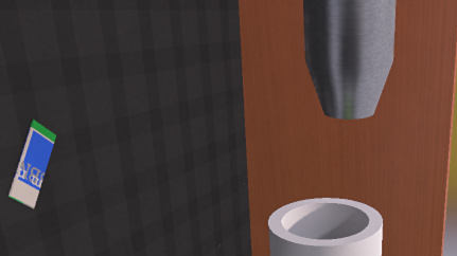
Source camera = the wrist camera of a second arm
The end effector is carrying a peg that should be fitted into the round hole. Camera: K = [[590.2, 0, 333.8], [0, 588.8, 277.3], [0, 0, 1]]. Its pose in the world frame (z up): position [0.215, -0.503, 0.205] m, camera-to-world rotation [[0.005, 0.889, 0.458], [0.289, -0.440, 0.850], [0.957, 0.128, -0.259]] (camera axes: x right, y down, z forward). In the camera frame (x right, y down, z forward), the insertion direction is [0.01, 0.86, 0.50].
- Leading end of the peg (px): (348, 112)
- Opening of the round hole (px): (325, 220)
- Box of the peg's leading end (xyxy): [323, 106, 373, 119]
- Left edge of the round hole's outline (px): (281, 220)
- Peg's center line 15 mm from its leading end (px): (349, 16)
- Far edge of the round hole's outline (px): (326, 202)
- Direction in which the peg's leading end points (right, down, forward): [0.01, 0.86, 0.50]
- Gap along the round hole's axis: 20 mm
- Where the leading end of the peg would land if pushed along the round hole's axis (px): (348, 219)
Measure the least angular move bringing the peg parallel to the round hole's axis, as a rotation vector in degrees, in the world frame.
[0, 0, 0]
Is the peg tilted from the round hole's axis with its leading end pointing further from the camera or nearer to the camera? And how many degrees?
0°
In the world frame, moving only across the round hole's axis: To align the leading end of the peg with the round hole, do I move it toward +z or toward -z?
-z
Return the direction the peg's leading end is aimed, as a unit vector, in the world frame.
[1.00, 0.05, -0.01]
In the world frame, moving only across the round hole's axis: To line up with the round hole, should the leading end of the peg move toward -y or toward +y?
-y
